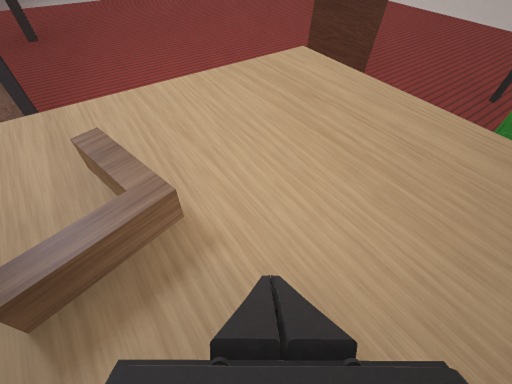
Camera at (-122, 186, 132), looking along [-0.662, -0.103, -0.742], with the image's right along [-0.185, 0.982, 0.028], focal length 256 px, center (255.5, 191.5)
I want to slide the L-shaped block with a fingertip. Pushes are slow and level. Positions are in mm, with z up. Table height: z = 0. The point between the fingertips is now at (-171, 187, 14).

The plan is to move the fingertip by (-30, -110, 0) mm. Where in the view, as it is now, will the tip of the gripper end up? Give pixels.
(94, 200)

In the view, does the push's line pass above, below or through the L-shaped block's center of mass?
Through it

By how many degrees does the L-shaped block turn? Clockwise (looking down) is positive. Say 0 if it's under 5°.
0

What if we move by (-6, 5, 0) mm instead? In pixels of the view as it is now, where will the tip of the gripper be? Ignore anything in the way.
(282, 276)

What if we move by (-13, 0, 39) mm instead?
(282, 213)

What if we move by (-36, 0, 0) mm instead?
(279, 223)
